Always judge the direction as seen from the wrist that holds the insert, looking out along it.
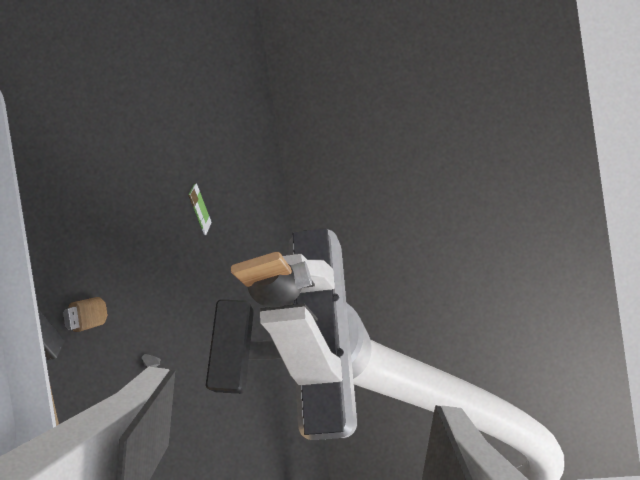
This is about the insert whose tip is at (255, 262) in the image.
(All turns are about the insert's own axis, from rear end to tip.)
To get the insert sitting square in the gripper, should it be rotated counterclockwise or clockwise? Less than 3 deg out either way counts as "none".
Counterclockwise

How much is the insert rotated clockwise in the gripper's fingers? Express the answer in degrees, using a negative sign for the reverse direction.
10
